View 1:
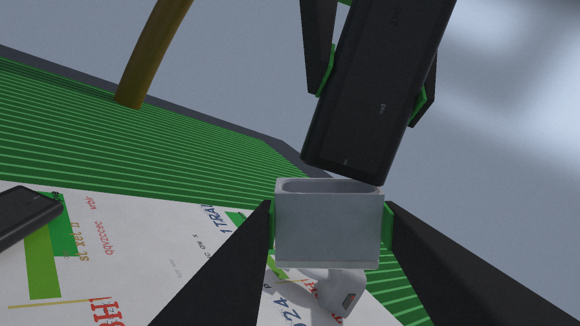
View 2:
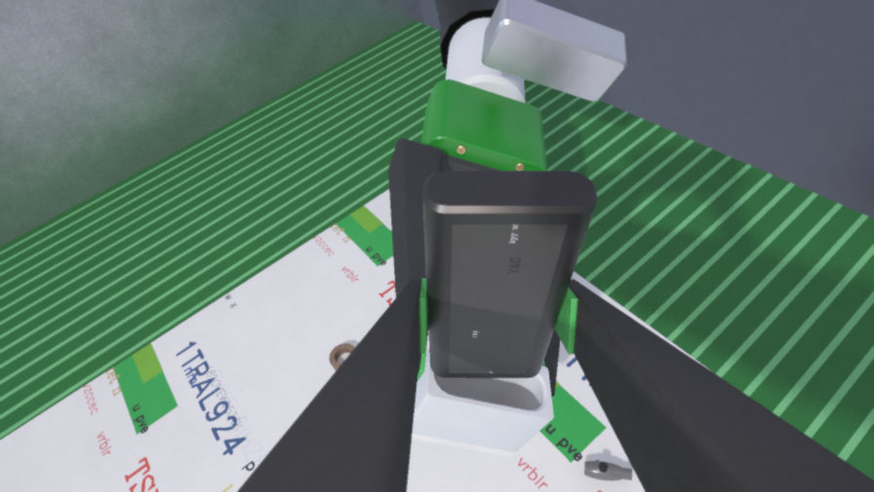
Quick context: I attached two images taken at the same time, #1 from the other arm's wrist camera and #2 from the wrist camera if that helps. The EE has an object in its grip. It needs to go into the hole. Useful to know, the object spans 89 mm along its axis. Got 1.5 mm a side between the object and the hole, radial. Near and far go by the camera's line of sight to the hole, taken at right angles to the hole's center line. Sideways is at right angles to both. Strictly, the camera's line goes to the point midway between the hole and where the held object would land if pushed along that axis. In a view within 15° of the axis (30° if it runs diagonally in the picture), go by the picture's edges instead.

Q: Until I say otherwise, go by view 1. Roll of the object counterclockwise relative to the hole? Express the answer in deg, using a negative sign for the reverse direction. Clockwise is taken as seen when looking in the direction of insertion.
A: +3

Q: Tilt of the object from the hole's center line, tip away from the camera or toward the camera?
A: Toward

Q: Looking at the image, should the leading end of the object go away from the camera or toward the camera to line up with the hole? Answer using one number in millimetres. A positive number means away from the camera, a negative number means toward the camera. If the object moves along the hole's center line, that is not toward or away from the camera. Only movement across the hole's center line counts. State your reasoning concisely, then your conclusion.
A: View 1: tip at (340, 172), hole at (327, 185)
View 2: tip at (485, 361), hole at (491, 380)
Let g be the gap along the axis, d the offset away from view 1's camera, and s the offset to the right in view 1
s ≈ 5.7 mm
In view 1 it looks 6.0 mm out along the axis: 0.94 g + 0.34 d - 0.01 s = 6.0
In view 2 it looks 3.5 mm out along the axis: 0.6 g - 0.71 d - 0.38 s = 3.5
Solving: g = 7.1 mm, d = -1.9 mm
Answer: +1.9

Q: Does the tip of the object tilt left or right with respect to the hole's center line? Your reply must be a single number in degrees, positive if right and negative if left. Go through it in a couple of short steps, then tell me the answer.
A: Tip at (340, 172)
50 mm back along its center line: (380, 65)
If it were straight, that would be at (345, 58)
The difference has a component of 35.7 px right
At about 2.41 px/mm, that's 35.7 / 2.41 = 14.8 mm
Its tail end leans asin(14.8 / 50) = 17° that way, so its tip points left
Answer: -17
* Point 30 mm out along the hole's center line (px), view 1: (329, 122)
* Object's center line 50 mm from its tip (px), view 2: (496, 284)
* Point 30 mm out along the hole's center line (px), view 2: (525, 338)
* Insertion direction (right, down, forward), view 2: [-0.30, 0.65, 0.70]
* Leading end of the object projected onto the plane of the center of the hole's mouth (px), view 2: (478, 371)
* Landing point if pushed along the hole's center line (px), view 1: (339, 187)

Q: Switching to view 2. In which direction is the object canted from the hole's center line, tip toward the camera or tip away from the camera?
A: Away

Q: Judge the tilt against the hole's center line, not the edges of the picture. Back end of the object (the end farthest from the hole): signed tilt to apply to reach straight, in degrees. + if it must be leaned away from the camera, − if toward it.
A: 14°
